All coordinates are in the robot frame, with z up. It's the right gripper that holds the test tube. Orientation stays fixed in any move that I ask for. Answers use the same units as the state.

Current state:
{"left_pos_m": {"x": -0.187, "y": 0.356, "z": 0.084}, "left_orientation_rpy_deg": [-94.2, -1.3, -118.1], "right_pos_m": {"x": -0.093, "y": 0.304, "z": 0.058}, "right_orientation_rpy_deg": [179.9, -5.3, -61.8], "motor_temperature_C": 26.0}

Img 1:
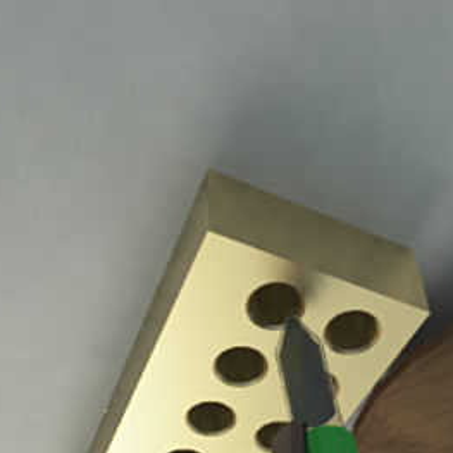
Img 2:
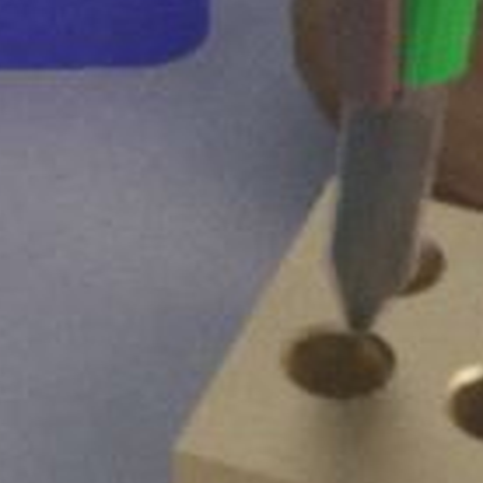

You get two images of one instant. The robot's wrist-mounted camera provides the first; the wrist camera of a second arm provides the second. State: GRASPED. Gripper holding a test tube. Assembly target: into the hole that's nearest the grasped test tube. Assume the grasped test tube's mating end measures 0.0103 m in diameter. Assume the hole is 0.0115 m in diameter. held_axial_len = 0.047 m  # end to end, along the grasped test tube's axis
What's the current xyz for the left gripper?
{"x": -0.187, "y": 0.356, "z": 0.084}
